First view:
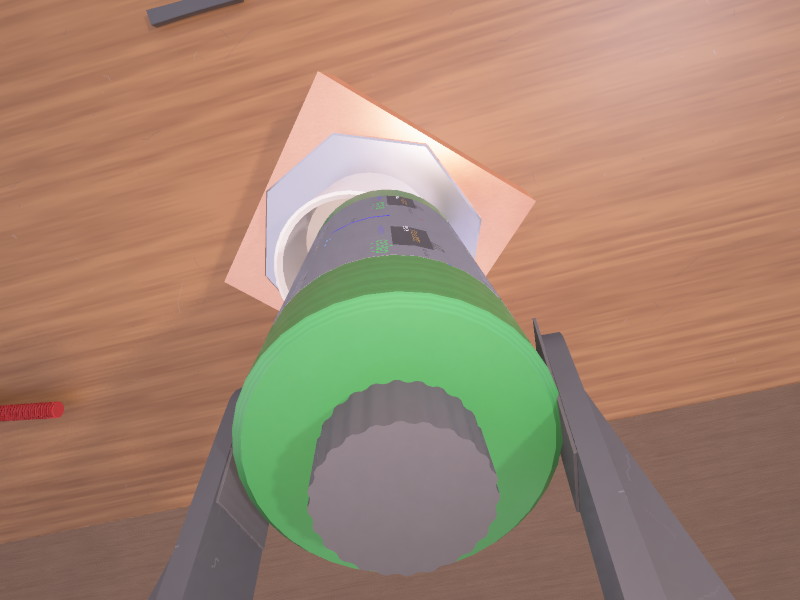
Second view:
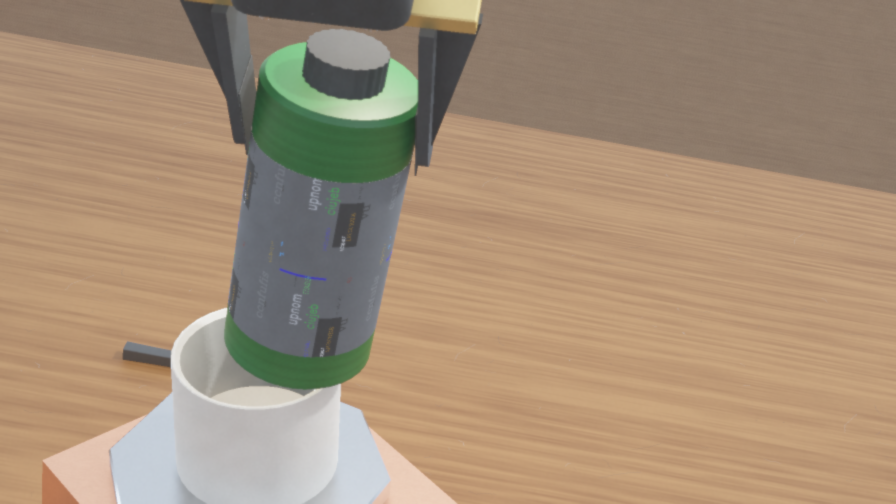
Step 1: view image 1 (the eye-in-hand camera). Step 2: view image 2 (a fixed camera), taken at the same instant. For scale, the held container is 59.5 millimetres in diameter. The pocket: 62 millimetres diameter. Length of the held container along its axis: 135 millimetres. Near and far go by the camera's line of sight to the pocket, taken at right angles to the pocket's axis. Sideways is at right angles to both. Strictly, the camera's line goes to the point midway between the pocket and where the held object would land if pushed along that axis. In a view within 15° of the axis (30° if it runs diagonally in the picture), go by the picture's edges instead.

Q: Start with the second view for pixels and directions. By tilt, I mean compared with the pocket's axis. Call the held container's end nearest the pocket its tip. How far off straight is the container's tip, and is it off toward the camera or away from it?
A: 2°, away from the camera

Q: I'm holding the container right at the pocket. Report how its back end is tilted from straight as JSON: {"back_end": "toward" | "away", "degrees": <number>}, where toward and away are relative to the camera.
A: {"back_end": "toward", "degrees": 2}

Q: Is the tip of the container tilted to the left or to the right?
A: The tip is tilted to the left.

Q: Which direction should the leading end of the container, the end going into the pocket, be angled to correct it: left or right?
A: right

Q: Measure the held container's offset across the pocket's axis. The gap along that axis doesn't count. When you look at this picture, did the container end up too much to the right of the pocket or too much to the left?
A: right
